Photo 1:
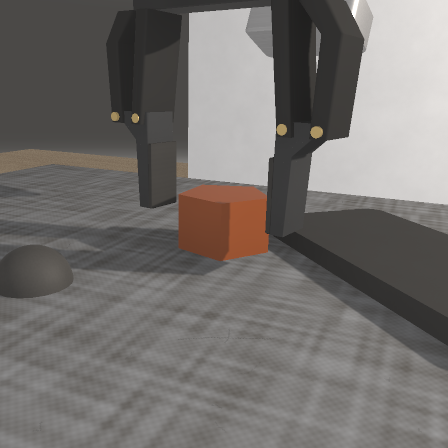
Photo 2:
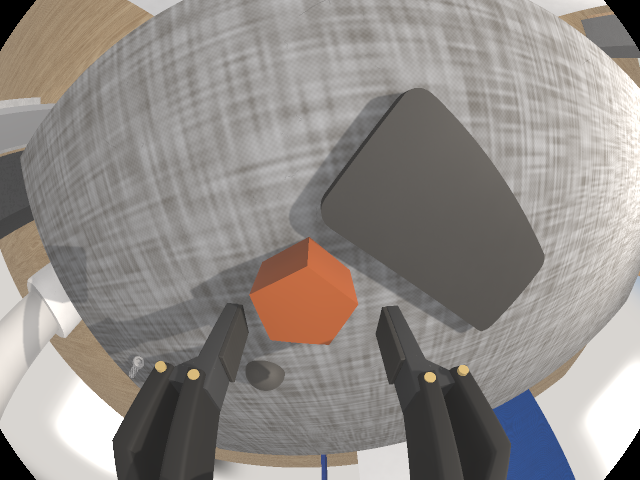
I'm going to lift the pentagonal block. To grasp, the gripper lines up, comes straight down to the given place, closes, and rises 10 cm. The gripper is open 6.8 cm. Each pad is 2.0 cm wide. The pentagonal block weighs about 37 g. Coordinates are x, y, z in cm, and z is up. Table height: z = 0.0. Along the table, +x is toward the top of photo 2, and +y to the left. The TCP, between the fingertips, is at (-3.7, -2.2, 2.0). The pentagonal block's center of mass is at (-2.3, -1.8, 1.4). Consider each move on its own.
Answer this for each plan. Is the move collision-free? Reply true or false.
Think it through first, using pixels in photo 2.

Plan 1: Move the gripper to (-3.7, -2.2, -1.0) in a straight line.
Path of the gripper's tip: (312, 322) to (312, 288)
Height above the table: 2.0 cm to -1.0 cm
After 2.1 cm, a finger hits the table at (376, 284).
Answer: false

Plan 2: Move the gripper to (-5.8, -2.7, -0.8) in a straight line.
Path of the gripper's tip: (312, 322) to (320, 315)
Height above the table: 2.0 cm to -0.8 cm
After 2.5 cm, a finger hits the table at (378, 304).
Answer: false

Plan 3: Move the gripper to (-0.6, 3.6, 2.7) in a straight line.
Path of the gripper's tip: (312, 322) to (183, 276)
Height above the table: 2.0 cm to 2.7 cm
After 1.8 cm, a finger hits the pentagonal block at (355, 307).
Answer: false
